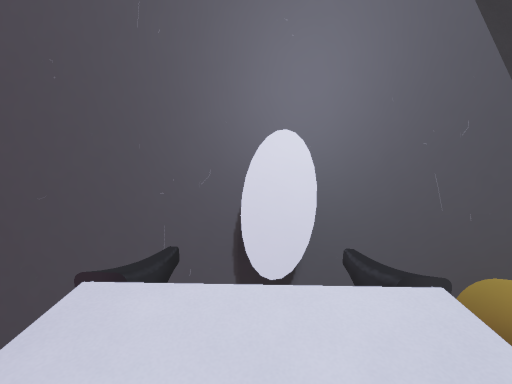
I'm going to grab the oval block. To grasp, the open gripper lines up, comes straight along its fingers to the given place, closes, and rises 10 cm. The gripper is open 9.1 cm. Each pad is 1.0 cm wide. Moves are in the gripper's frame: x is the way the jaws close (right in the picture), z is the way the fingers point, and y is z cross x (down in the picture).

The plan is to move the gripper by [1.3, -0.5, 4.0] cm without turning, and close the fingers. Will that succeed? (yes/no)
yes

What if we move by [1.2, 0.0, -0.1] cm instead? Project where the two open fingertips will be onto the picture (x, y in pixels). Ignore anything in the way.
[200, 255] and [365, 257]

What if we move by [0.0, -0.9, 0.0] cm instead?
[178, 239] and [344, 241]

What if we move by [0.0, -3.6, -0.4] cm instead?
[172, 192] and [350, 193]

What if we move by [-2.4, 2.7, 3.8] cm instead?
[164, 264] and [290, 266]
